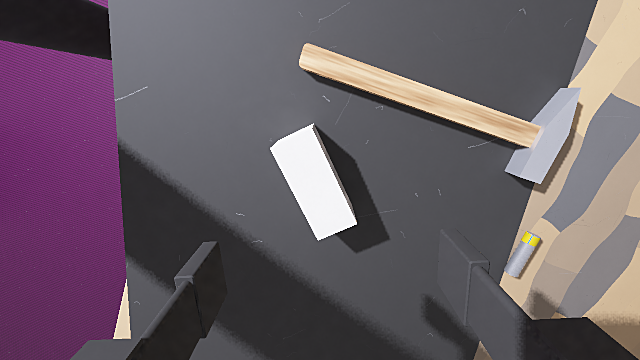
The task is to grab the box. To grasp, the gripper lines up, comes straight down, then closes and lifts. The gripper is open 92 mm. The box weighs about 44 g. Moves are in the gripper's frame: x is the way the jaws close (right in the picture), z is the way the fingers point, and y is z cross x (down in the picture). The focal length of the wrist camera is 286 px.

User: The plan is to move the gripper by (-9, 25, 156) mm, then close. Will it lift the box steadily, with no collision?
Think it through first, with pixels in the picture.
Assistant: Open fingertips: (271, 199) and (365, 194)
Their height above the table: 21 mm
Way in: clear.
The fingers overlap it by 28 mm from their tips.
Width at the pads: 48 mm
Once gripped, the pads press on it head-on.
Weight: about 44 g
Center of mass: (315, 179), 20 mm horizontally from the middle of where it's gripped
The pads can hold that.
Answer: Yes

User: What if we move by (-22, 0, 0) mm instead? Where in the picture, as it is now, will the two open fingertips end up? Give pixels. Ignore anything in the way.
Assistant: (173, 270) and (386, 259)

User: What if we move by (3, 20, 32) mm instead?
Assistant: (253, 267) and (418, 258)

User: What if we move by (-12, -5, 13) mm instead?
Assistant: (205, 244) and (401, 233)

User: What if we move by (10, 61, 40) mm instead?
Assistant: (275, 317) and (424, 309)

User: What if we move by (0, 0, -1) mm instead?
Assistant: (222, 270) and (439, 258)

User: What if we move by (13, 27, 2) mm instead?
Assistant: (262, 314) and (462, 304)

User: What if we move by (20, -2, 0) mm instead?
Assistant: (269, 261) and (487, 249)

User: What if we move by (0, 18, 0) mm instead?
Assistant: (229, 302) and (436, 292)
